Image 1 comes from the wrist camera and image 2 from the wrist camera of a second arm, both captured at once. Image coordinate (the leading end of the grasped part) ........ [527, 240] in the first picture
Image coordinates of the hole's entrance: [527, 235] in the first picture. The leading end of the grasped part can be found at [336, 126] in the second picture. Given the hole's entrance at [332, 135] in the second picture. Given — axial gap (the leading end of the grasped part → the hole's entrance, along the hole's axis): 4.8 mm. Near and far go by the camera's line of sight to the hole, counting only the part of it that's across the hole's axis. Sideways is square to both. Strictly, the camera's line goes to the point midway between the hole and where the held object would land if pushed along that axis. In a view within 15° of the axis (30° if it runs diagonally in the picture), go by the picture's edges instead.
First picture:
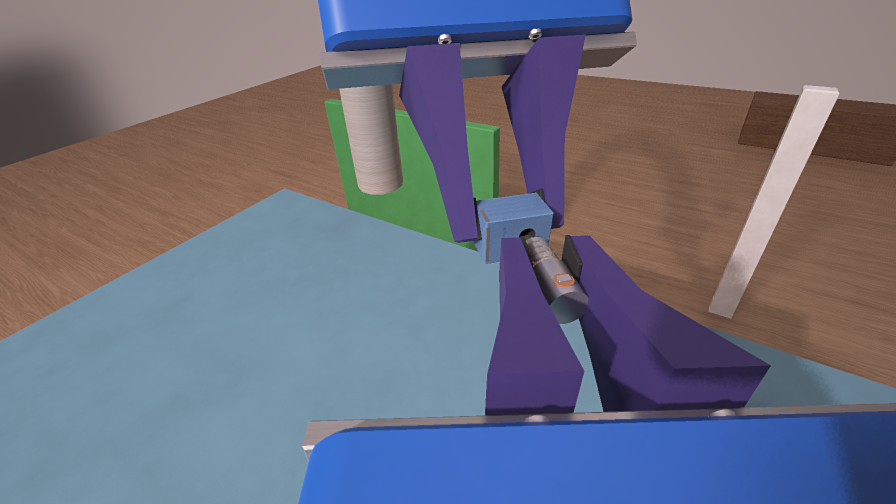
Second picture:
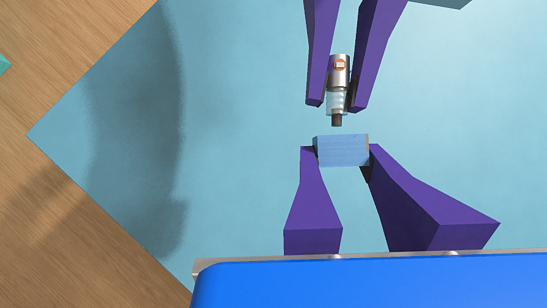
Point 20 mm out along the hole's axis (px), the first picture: [549, 268]
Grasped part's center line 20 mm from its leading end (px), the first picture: [548, 275]
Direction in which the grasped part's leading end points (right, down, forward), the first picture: [-0.19, -0.58, 0.80]
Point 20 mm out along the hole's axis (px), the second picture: [331, 97]
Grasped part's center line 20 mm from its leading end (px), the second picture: [336, 87]
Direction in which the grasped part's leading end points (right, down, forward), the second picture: [-0.01, 1.00, 0.00]
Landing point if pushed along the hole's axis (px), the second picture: [336, 135]
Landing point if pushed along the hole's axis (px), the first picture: [522, 233]

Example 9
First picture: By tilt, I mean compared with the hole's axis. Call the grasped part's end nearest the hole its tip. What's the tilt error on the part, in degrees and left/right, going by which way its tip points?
2° right

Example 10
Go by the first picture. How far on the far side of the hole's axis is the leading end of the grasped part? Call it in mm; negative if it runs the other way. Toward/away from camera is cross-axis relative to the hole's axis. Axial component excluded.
-2.2

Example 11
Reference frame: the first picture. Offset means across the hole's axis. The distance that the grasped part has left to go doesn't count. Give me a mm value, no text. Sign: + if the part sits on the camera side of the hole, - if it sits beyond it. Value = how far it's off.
2.2

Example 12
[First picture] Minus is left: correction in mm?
0.9 mm

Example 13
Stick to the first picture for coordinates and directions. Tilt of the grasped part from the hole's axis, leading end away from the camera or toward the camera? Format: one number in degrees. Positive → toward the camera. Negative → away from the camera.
-1
